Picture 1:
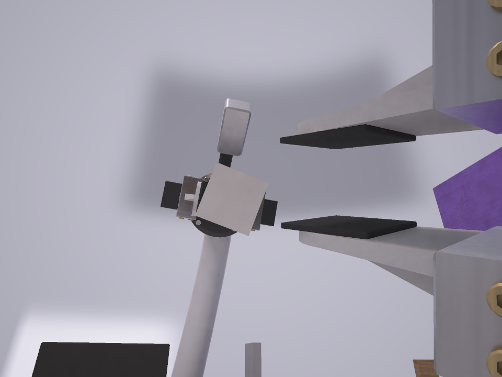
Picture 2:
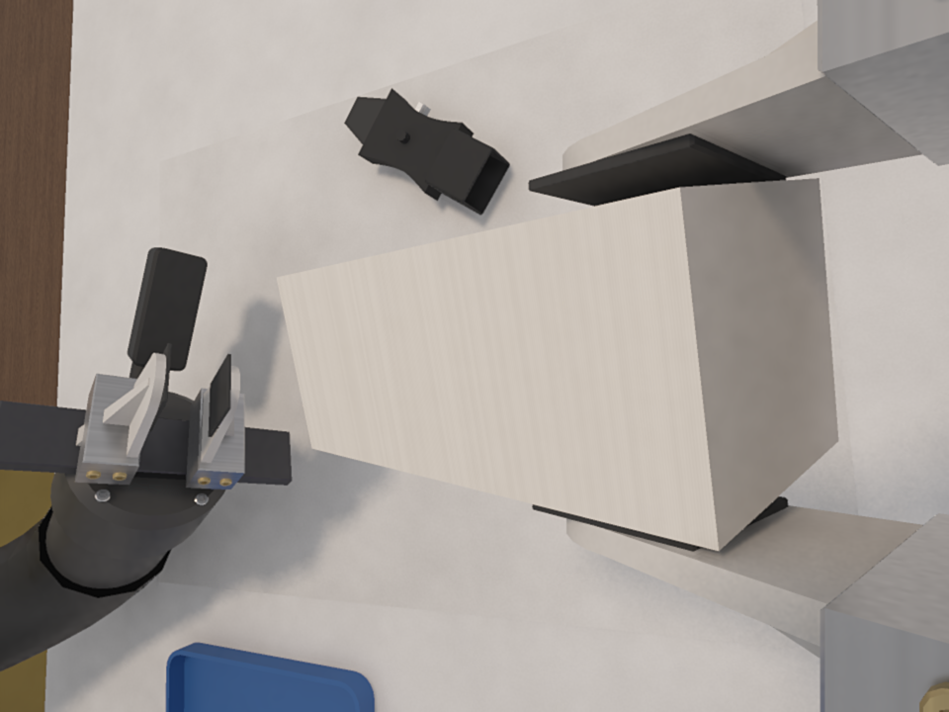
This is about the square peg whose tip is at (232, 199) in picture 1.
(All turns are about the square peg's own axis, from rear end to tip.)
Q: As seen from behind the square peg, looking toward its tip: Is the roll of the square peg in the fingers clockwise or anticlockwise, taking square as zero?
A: anticlockwise

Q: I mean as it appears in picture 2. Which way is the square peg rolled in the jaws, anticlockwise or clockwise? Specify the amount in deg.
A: 11° anticlockwise
